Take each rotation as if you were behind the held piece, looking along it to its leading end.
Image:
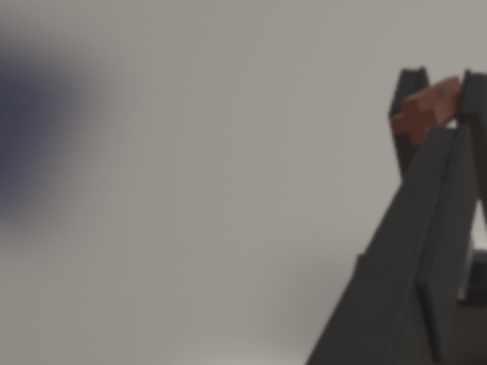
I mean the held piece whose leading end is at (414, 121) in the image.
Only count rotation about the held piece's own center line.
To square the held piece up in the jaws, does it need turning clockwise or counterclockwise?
counterclockwise
